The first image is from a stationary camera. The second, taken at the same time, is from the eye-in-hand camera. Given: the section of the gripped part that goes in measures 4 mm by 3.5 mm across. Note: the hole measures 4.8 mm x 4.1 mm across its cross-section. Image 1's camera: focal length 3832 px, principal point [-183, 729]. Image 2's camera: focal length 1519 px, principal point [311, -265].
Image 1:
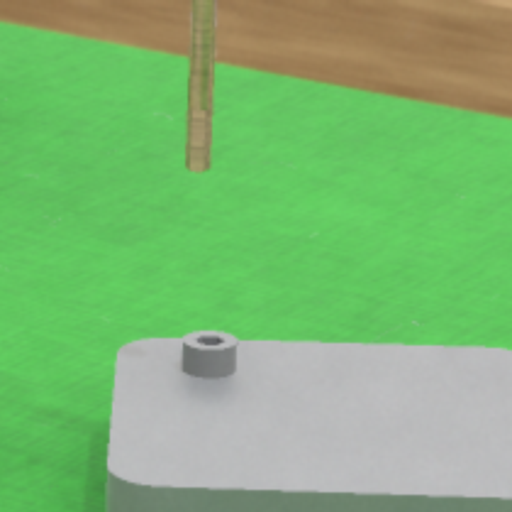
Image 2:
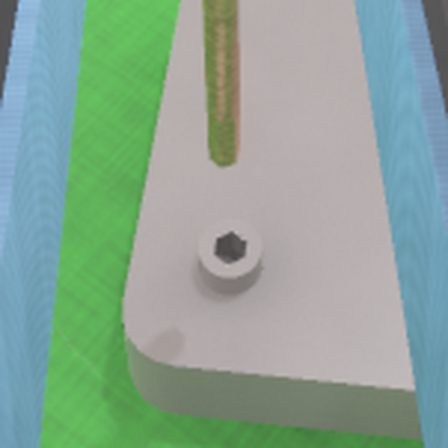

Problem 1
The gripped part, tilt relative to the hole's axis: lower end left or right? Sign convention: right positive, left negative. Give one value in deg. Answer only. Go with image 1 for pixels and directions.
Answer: 0
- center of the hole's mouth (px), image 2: [230, 247]

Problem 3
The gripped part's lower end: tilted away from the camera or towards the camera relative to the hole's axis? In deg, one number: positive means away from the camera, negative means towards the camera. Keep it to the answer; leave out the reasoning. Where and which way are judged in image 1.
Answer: 0
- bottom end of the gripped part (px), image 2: [224, 155]
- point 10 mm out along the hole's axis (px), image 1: [212, 279]
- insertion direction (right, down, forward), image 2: [-0.02, 0.73, 0.68]

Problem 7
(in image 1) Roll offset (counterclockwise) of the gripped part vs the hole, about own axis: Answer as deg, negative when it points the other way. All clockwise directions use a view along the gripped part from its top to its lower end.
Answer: -6
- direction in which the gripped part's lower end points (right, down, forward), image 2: [-0.02, 0.73, 0.68]
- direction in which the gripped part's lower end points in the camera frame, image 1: [0.01, 0.90, 0.43]
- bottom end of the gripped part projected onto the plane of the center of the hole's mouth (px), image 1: [191, 339]
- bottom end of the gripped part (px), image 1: [197, 169]
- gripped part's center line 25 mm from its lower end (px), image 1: [203, 10]
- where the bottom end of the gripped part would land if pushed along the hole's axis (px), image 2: [227, 268]

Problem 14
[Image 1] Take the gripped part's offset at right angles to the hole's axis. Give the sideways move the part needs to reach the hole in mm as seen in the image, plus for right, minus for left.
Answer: +3 mm

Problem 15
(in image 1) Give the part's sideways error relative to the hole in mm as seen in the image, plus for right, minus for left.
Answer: -3 mm
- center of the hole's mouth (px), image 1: [209, 340]
